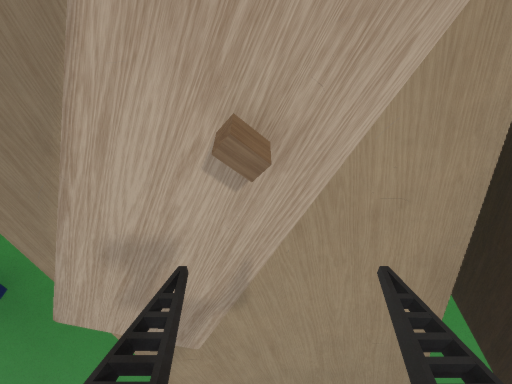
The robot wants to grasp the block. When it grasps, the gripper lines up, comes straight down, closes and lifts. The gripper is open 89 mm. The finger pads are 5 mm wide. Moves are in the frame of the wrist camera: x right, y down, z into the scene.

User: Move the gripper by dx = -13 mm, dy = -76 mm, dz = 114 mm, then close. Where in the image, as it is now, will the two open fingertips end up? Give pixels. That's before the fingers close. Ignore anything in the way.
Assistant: [203, 145] and [308, 145]

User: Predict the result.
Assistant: It's held firmly, and lifts cleanly.

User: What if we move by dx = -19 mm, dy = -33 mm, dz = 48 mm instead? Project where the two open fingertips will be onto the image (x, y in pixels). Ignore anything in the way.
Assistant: [175, 197] and [317, 197]

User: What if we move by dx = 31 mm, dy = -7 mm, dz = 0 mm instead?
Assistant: [252, 255] and [444, 255]

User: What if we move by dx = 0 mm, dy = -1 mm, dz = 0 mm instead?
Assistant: [187, 267] and [378, 267]

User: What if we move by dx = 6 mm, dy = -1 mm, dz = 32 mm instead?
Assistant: [211, 254] and [366, 254]

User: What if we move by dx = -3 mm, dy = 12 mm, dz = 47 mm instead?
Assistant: [199, 269] and [342, 269]

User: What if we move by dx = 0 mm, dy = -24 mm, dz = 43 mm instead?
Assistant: [203, 211] and [349, 211]

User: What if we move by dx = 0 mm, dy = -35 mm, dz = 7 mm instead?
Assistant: [190, 195] and [372, 194]
